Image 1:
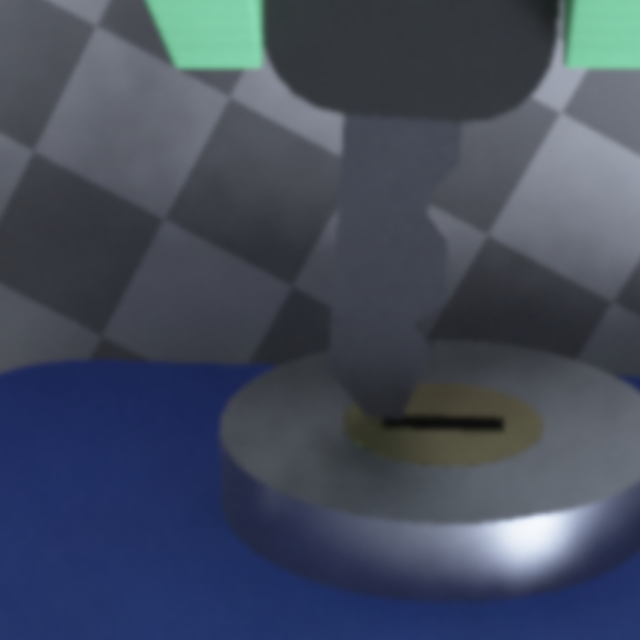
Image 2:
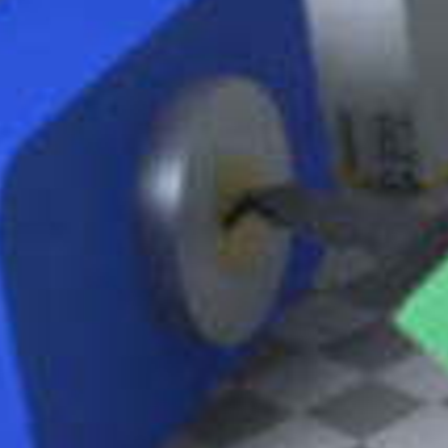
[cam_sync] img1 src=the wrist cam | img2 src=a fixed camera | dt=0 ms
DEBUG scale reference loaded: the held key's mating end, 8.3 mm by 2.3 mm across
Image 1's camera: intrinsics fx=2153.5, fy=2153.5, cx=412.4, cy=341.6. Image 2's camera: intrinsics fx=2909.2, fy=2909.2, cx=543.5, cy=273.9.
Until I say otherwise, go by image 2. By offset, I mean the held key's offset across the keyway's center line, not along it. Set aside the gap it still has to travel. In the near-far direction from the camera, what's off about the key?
It's too far from the camera.
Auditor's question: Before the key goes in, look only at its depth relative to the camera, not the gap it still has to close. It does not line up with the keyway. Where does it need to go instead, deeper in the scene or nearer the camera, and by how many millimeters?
Nearer the camera, 4 mm
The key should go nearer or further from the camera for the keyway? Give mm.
Nearer, 4 mm.
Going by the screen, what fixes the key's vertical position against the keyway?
Bring it lower
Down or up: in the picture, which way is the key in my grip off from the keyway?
up
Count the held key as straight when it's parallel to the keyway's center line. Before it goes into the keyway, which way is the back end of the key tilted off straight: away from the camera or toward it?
The back end is tilted 3° away from the camera.
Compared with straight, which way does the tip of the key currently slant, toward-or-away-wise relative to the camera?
Toward the camera
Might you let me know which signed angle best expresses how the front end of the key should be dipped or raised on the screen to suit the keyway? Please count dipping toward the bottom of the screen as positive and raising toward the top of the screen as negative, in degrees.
+12°
